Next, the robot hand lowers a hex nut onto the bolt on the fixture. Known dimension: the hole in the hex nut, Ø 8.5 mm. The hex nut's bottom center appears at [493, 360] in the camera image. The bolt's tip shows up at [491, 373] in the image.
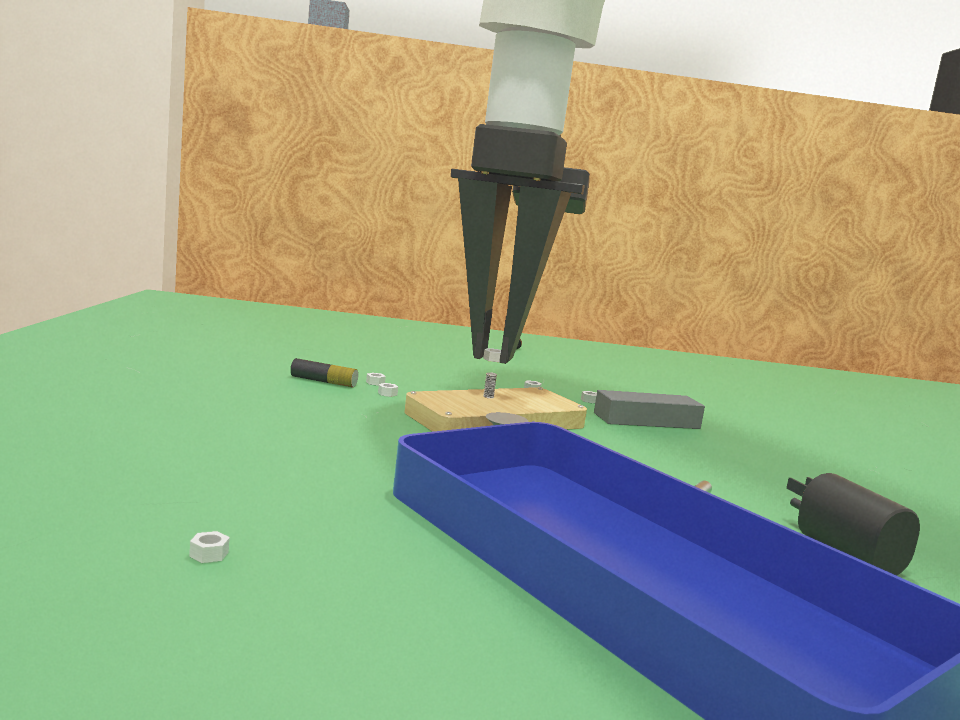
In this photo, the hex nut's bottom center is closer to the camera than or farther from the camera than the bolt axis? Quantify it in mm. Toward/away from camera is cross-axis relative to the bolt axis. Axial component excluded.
Can't tell exactly from this view: probably between 7.0 mm closer and 7.0 mm farther. I'd look again from closer, or from another side.

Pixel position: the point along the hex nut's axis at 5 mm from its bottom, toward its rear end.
[494, 353]

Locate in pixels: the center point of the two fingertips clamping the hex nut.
[493, 358]

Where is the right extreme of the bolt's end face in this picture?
[497, 374]

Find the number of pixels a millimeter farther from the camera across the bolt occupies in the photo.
0.3

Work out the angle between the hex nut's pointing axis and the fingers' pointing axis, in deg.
0.0

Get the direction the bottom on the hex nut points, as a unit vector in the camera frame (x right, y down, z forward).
[-0.13, 0.97, 0.21]

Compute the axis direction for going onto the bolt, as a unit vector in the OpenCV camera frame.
[-0.12, 0.97, 0.20]

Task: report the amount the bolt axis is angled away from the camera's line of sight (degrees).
77.4

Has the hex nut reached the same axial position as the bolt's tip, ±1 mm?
No

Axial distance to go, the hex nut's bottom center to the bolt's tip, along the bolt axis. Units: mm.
10.0 mm

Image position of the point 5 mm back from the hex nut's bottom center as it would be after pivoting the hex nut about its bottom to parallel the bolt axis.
[494, 353]

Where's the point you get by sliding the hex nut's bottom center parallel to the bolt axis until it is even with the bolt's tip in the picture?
[491, 373]

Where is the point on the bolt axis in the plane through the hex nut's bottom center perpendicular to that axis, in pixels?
[493, 359]

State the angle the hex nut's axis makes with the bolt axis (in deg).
0.2

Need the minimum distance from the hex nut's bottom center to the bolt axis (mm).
0.2
